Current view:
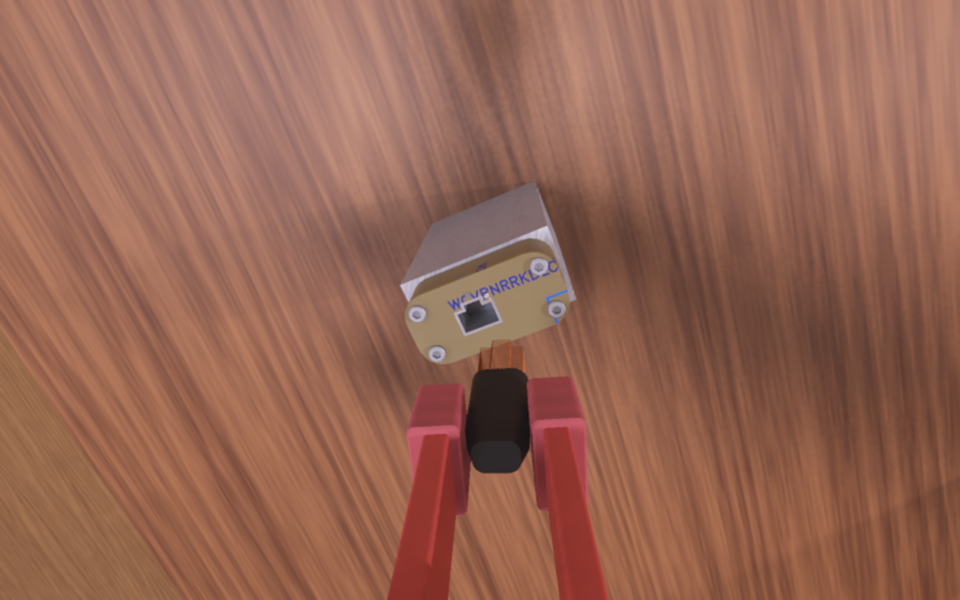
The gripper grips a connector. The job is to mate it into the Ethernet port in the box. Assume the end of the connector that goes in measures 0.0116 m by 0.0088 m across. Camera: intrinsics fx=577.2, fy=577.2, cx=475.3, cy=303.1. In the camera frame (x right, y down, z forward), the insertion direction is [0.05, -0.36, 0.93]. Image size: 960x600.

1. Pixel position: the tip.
[502, 356]

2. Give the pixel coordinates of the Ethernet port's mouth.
[478, 317]

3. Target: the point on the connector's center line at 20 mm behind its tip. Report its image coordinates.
[500, 398]

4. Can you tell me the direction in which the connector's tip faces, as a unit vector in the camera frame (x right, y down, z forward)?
[0.08, -0.42, 0.90]

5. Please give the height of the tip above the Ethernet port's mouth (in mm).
37.2

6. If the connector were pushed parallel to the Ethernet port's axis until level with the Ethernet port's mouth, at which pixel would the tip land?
[503, 307]

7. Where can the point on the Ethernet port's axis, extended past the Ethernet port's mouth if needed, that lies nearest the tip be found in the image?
[472, 368]

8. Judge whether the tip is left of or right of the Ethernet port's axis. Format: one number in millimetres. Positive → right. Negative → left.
8.2

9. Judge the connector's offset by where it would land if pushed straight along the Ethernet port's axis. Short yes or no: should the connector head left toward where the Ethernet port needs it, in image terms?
Yes

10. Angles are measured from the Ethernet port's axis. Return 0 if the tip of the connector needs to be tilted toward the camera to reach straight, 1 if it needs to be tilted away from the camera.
1

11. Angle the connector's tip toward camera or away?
away

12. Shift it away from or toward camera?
Away

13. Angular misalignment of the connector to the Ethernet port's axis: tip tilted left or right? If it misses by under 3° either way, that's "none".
none

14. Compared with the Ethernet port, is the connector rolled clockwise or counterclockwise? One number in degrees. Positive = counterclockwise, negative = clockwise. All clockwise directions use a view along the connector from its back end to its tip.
-18

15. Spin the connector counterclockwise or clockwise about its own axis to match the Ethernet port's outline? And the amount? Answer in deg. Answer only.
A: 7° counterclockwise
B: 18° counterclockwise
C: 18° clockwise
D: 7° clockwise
B

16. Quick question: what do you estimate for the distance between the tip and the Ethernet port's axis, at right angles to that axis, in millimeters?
9.3
